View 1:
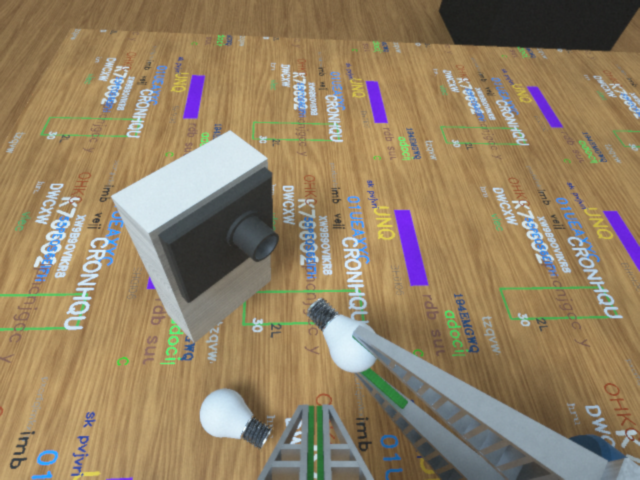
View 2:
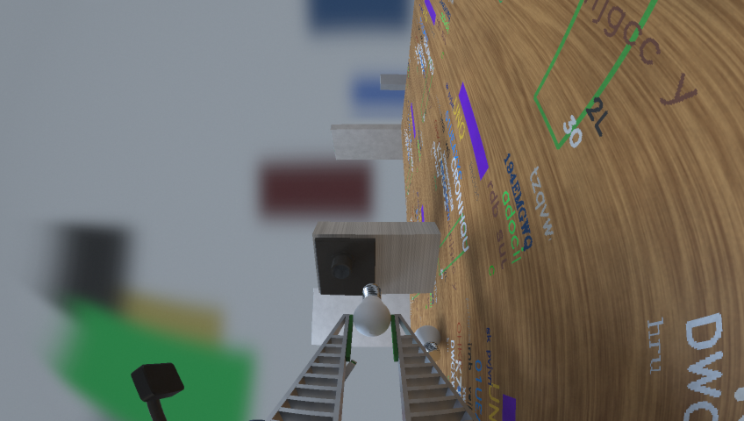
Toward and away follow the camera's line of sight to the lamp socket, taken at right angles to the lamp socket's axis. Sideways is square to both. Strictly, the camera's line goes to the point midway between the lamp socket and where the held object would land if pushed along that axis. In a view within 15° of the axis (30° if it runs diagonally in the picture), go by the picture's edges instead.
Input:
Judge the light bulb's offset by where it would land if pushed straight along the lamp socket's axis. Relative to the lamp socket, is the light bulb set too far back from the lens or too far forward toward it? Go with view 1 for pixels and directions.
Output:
Too far back from the lens, 23 mm.

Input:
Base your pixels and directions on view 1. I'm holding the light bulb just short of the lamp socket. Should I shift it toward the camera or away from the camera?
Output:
I should shift it toward the camera.

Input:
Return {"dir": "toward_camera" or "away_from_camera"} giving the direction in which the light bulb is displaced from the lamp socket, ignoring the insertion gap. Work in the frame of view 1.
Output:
{"dir": "away_from_camera"}

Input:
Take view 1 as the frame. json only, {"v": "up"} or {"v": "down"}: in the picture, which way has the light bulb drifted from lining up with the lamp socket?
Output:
{"v": "down"}

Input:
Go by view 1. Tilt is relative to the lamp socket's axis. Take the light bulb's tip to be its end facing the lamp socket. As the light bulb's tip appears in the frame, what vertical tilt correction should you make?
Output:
Tip tilted down
